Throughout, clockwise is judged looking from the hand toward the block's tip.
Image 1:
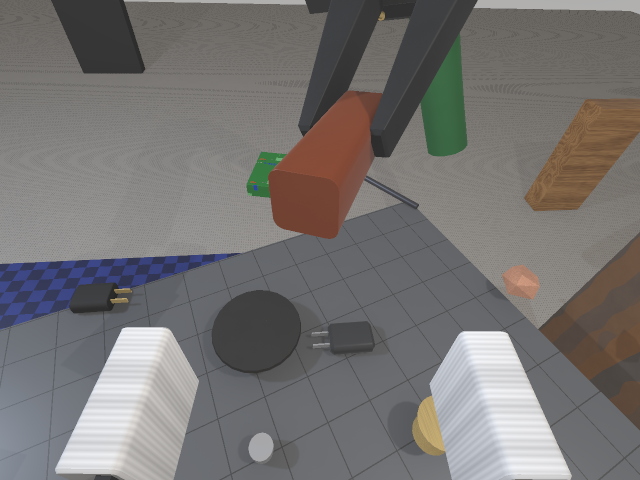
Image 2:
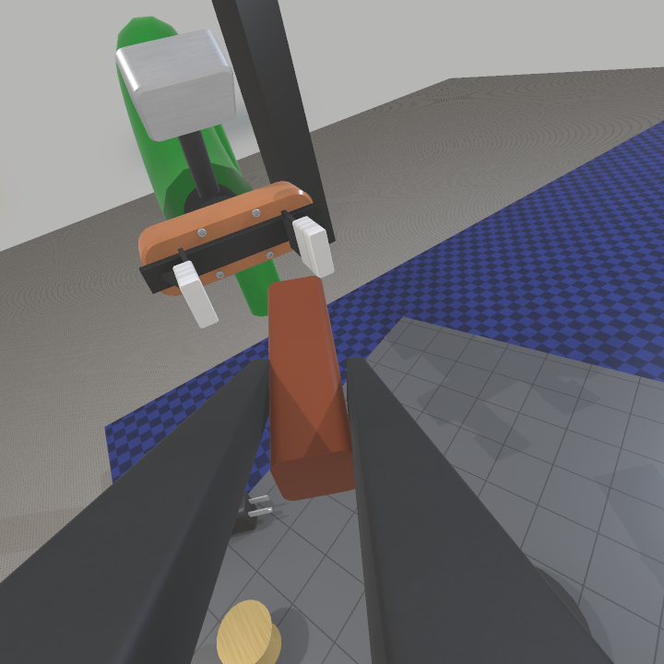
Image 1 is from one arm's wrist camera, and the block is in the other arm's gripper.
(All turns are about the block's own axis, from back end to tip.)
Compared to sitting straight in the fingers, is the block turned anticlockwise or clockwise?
Anticlockwise
